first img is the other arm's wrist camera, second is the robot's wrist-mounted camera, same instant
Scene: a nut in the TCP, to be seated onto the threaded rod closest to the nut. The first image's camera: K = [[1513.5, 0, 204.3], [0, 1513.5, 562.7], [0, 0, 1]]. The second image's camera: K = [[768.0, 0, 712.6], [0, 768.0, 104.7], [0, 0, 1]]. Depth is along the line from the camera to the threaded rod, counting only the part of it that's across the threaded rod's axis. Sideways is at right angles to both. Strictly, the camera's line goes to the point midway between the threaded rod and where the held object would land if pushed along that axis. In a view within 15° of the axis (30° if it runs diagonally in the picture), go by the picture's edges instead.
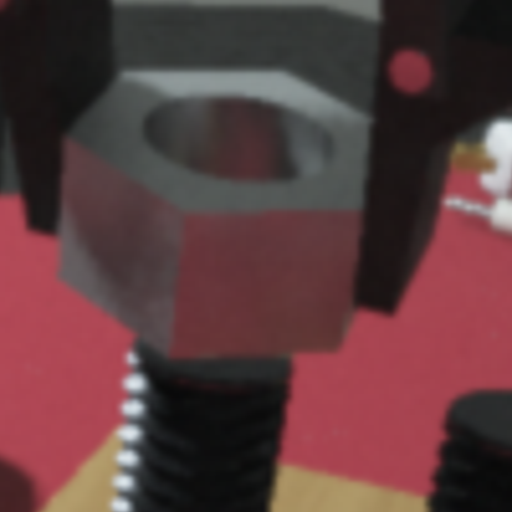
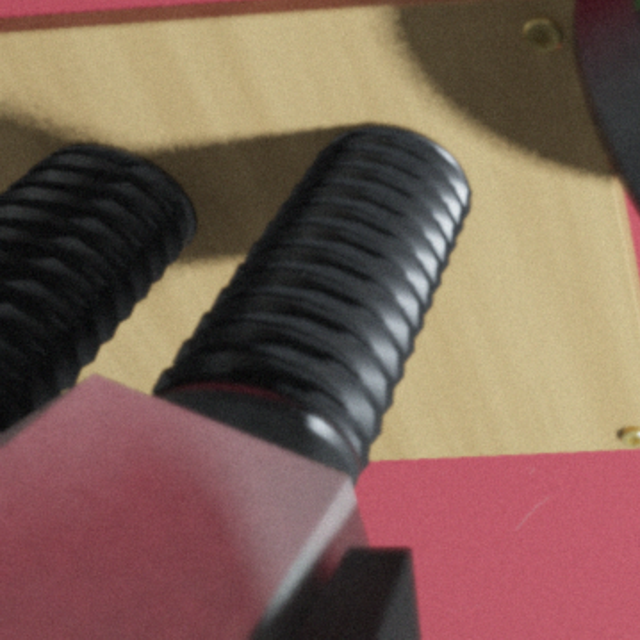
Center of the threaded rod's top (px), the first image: (213, 350)
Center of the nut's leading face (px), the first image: (220, 277)
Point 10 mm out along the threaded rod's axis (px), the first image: (223, 281)
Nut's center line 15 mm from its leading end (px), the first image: (233, 175)
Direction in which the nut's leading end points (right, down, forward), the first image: [-0.11, 0.75, 0.65]
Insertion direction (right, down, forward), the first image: [-0.13, 0.88, 0.47]
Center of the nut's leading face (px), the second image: (180, 565)
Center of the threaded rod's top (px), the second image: (243, 463)
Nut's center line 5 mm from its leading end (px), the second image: (139, 618)
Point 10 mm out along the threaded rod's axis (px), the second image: (189, 563)
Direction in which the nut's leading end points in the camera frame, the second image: [0.07, -0.35, 0.93]
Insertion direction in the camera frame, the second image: [0.00, -0.55, 0.84]
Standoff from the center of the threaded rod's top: 11 mm
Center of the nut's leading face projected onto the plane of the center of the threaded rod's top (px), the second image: (240, 457)
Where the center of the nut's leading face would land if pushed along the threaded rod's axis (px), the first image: (210, 352)
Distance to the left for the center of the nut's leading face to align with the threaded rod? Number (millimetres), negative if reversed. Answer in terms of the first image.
0
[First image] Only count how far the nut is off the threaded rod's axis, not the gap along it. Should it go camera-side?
No.
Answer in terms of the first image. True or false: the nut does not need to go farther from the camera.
False
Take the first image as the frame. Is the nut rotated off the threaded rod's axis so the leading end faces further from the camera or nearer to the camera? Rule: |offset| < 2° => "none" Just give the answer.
Further
